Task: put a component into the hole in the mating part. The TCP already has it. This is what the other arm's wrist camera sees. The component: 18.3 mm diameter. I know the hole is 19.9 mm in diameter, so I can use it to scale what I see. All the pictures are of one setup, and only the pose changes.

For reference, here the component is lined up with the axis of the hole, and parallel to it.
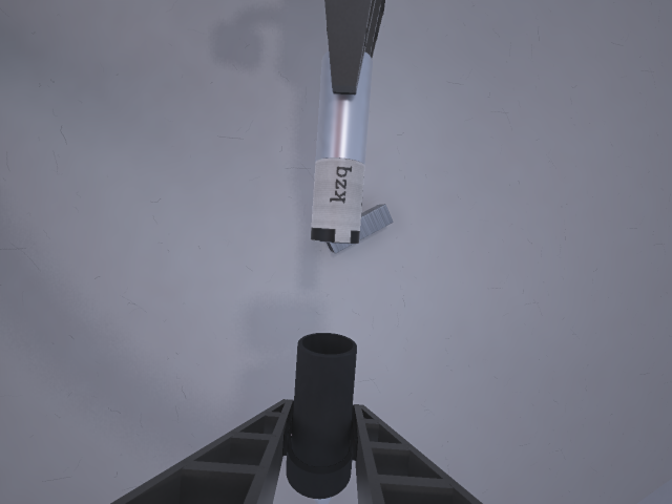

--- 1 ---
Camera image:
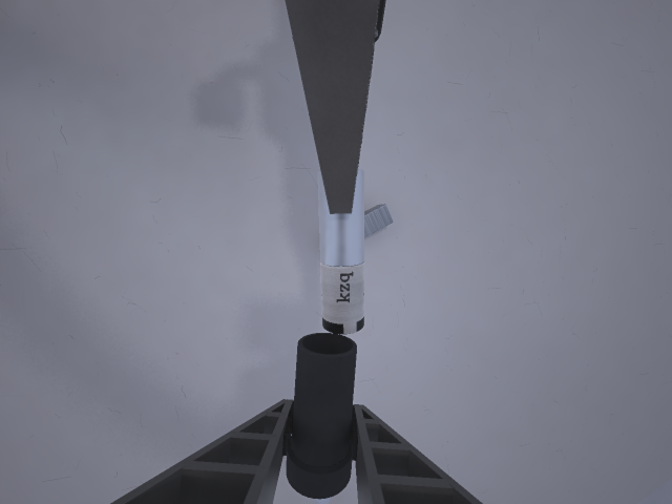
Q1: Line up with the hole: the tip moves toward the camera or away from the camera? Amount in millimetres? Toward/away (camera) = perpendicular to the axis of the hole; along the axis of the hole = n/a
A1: toward, 15 mm

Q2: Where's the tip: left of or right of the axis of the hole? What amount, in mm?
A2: right, 6 mm

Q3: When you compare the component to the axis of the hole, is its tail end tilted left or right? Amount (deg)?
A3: left, 5°

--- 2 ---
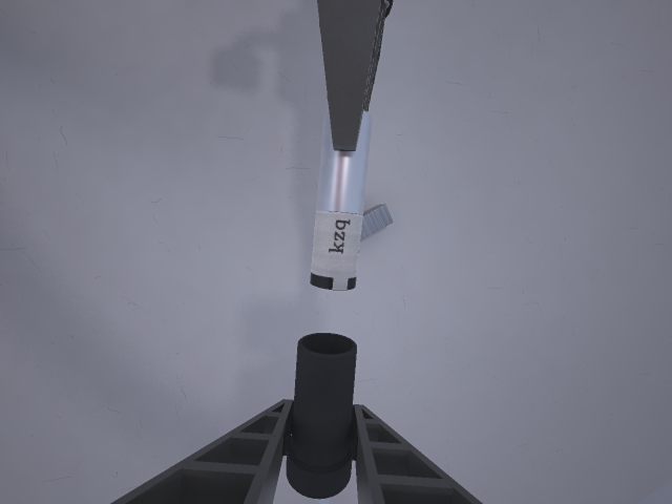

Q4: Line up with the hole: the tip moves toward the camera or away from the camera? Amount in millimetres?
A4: toward, 5 mm

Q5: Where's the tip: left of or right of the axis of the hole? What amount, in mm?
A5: 0 mm

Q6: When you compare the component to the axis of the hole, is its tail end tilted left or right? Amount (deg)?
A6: right, 1°

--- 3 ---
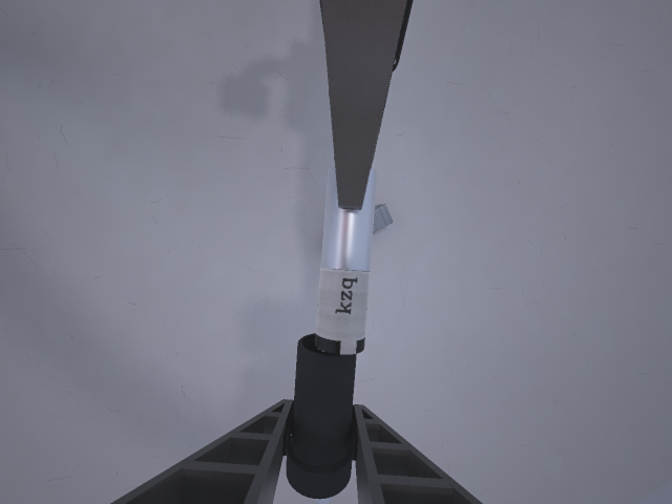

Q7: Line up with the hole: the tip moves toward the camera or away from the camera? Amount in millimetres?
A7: away, 5 mm

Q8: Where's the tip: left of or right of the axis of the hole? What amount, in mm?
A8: right, 5 mm

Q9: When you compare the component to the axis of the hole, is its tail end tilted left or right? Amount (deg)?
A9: 0°

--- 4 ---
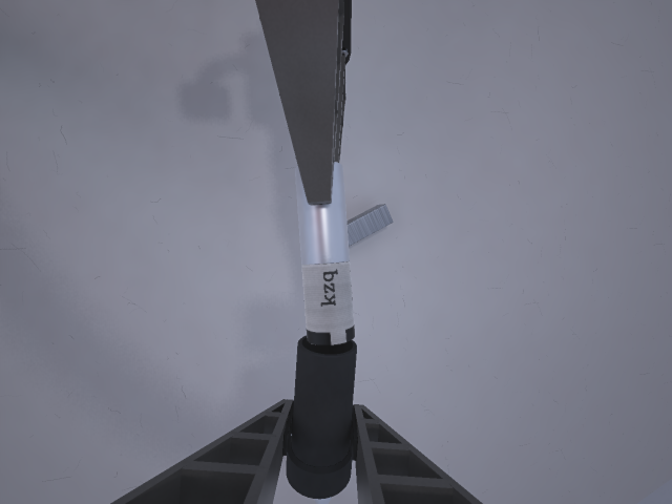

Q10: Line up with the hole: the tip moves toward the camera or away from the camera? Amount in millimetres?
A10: away, 2 mm

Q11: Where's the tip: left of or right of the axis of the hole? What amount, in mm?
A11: right, 1 mm

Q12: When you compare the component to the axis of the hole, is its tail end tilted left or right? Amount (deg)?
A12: left, 8°

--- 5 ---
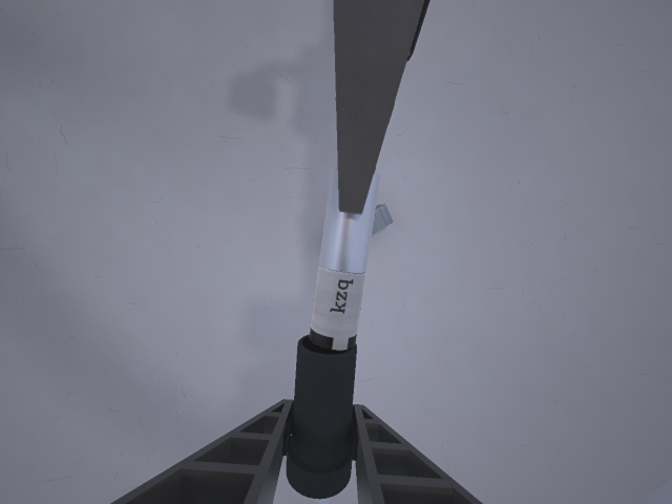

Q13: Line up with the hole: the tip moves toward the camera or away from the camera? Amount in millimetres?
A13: toward, 1 mm

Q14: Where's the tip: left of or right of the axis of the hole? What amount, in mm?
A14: right, 2 mm

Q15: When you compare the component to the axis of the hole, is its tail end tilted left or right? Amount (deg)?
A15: right, 4°
